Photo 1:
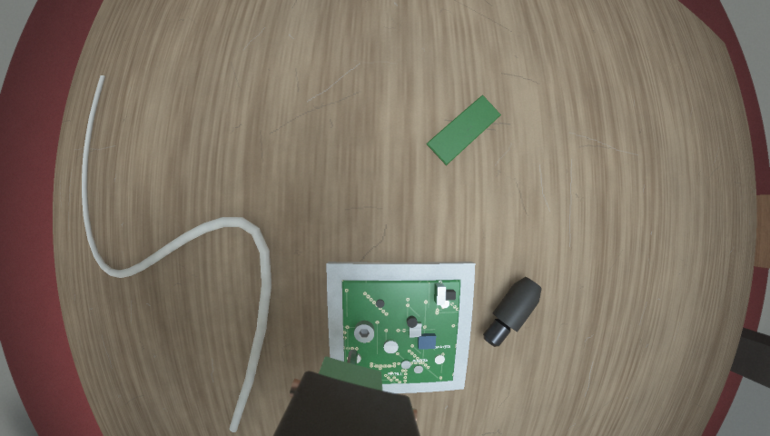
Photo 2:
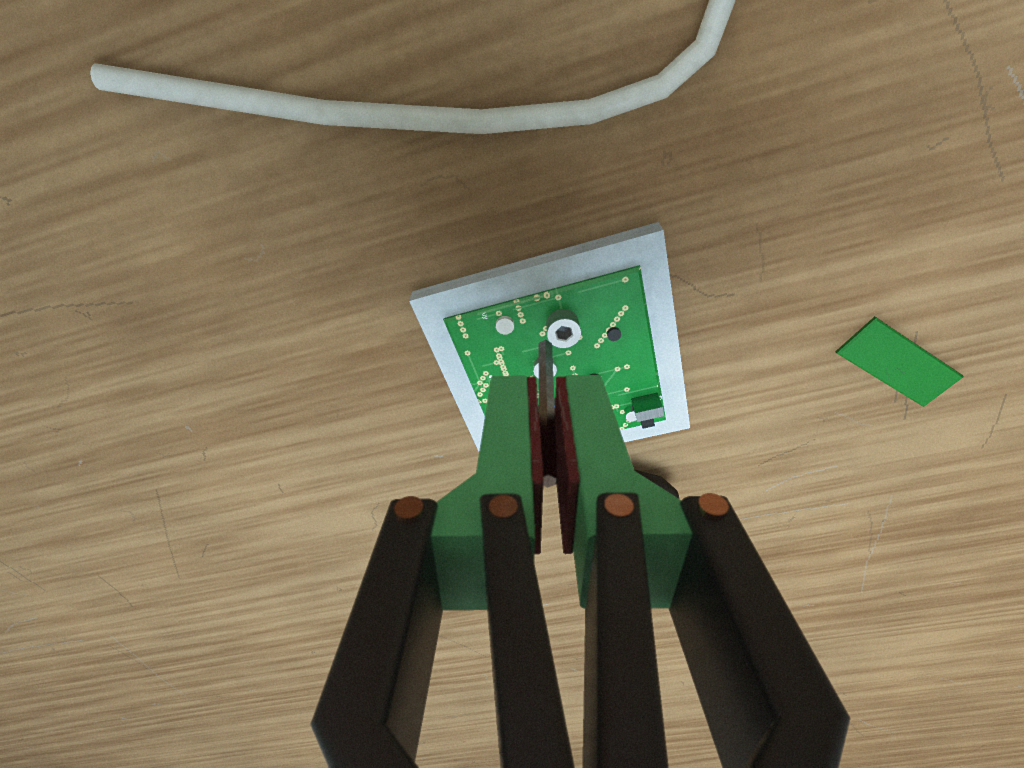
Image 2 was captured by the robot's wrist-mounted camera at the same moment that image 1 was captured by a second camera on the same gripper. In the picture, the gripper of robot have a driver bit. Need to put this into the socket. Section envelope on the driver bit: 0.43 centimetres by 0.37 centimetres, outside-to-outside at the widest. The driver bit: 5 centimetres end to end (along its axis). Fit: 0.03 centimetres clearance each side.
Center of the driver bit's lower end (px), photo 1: x=353, y=352
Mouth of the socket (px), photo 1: x=364, y=333
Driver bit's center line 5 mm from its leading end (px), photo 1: x=352, y=357
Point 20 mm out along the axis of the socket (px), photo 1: x=362, y=351
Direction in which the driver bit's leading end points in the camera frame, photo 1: [-0.02, -0.07, 1.00]
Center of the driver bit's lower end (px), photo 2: x=545, y=345
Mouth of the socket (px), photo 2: x=564, y=333
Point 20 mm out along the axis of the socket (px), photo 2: x=570, y=372
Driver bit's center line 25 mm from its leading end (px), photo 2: x=546, y=402
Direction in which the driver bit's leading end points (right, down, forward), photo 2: [0.04, -0.61, 0.79]
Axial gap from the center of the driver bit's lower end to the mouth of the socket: 11.1 mm
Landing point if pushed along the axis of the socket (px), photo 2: x=543, y=325
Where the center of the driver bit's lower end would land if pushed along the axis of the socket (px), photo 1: x=355, y=342
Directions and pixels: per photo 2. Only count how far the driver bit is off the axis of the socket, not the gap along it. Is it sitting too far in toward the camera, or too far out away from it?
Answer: Too far in toward the camera
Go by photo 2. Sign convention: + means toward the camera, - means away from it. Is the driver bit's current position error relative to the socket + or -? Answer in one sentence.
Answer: The error is +.
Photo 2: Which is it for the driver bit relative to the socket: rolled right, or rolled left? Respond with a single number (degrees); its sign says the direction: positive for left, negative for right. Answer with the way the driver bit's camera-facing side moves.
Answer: -16
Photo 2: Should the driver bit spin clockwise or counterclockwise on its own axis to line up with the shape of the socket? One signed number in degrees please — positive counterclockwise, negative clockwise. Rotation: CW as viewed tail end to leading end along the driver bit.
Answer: +16
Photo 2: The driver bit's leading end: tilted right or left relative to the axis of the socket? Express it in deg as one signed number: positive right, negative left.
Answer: +3
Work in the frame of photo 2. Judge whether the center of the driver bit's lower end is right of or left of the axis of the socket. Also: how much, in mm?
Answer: Left, 5.8 mm
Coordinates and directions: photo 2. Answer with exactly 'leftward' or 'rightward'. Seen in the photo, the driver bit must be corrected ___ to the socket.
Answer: rightward
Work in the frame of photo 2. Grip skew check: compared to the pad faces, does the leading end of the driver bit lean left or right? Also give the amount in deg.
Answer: Right, 3°
